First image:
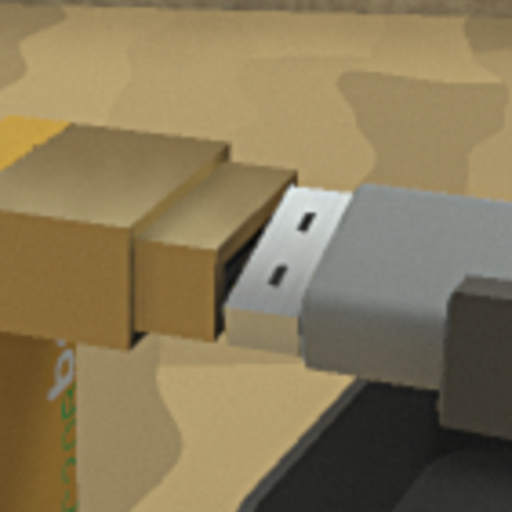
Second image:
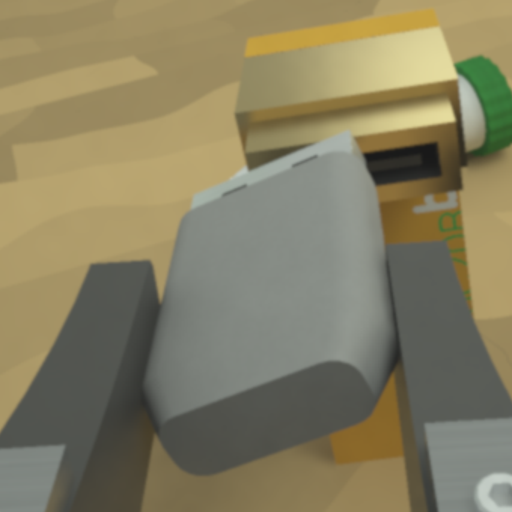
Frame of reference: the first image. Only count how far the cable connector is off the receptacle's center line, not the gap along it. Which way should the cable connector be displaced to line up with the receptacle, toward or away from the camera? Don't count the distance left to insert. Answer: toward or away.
away
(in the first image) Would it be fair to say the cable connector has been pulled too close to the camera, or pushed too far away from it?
pulled
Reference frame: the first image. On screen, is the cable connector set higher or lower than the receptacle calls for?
lower
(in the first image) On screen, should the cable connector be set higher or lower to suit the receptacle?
higher
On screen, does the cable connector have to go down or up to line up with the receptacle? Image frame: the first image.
Up
